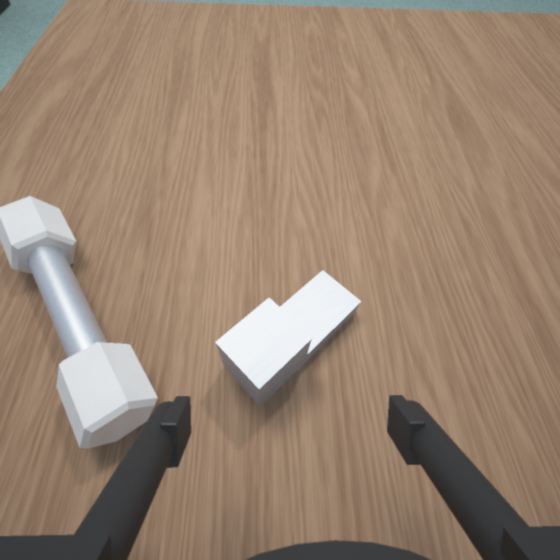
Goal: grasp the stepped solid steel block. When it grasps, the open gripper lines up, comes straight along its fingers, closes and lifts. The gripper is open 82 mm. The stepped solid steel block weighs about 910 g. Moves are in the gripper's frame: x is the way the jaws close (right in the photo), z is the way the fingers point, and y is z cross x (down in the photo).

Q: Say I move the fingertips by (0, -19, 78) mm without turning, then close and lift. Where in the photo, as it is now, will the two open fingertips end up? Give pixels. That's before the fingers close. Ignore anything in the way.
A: (217, 321) and (346, 322)

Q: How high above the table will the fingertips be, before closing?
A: 41 mm

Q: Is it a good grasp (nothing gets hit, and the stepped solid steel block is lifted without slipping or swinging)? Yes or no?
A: No

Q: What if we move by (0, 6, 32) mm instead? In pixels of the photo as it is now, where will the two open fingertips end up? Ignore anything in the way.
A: (205, 391) and (365, 391)

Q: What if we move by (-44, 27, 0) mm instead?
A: (86, 476) and (282, 474)

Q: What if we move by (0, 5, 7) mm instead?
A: (194, 416) and (381, 415)

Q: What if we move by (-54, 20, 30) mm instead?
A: (98, 420) and (261, 419)
